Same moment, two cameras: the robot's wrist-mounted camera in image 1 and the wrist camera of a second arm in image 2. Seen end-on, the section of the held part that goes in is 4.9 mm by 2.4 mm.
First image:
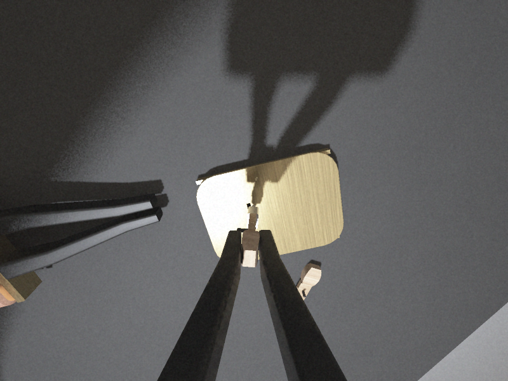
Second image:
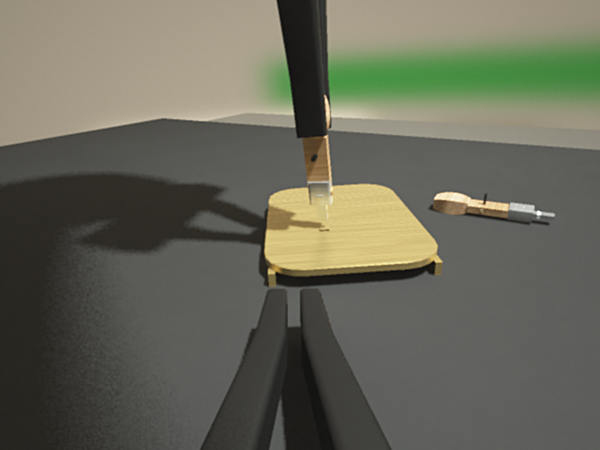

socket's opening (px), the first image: (249, 206)
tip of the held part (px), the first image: (253, 208)
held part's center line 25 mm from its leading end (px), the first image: (252, 223)
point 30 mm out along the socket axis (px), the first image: (249, 226)
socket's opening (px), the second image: (324, 229)
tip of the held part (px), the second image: (323, 219)
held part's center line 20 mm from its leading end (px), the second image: (319, 184)
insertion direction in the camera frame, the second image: [0.05, 0.91, 0.41]
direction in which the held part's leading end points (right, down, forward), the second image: [0.12, 0.88, 0.46]
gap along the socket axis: 0.4 cm
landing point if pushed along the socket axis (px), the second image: (323, 227)
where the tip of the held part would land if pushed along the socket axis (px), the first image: (253, 205)
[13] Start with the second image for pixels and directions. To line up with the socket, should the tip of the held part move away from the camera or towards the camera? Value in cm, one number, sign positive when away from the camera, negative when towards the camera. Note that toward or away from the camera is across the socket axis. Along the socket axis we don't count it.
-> -0.3
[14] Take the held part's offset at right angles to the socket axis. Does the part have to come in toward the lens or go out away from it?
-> in
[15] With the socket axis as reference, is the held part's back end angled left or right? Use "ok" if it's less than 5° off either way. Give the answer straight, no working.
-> ok
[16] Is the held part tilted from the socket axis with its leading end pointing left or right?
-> right
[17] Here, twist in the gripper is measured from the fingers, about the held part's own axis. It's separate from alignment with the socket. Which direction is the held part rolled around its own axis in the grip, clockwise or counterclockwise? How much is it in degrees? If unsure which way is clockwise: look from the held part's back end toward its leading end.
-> Hard to tell from this view: somewhere between 25° clockwise and 13° counterclockwise. I'd look again from closer, or from another side.
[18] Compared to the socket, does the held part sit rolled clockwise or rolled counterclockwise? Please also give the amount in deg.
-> Unclear from this view: somewhere between 45° clockwise and 8° clockwise. I'd look again from closer, or from another side.
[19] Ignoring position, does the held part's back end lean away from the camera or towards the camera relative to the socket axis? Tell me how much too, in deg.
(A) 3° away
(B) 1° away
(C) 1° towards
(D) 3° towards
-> D
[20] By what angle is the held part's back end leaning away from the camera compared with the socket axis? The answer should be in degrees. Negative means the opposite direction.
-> -3
